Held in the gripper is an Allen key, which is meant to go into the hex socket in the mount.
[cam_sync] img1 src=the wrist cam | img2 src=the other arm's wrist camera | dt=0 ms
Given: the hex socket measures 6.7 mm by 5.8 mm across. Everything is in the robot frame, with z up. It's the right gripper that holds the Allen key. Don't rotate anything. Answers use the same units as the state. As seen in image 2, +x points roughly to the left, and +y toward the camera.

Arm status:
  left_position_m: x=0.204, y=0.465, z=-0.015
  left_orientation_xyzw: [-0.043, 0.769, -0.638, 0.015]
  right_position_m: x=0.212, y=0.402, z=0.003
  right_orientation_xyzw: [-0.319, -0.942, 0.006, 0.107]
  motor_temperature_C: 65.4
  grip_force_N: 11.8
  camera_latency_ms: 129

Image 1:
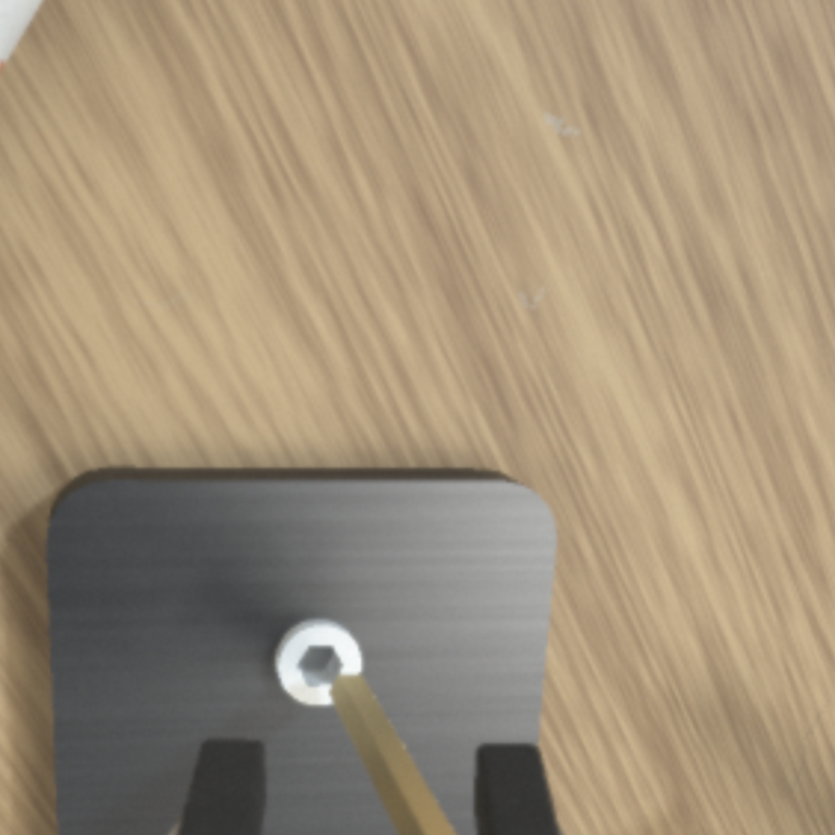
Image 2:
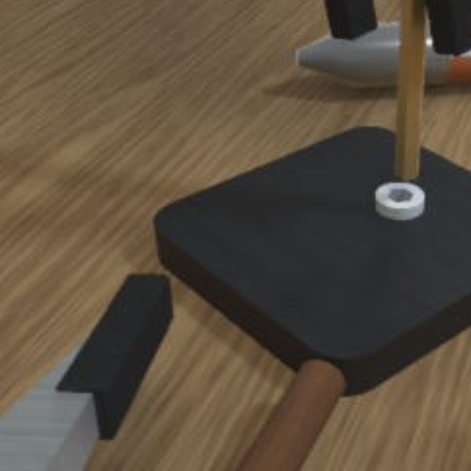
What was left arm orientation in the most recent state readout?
[-0.043, 0.769, -0.638, 0.015]
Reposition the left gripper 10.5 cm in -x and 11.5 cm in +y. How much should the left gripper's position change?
x=-0.105, y=0.115, z=0.000
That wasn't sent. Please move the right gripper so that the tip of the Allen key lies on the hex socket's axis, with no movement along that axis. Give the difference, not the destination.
x=0.001, y=-0.003, z=0.000
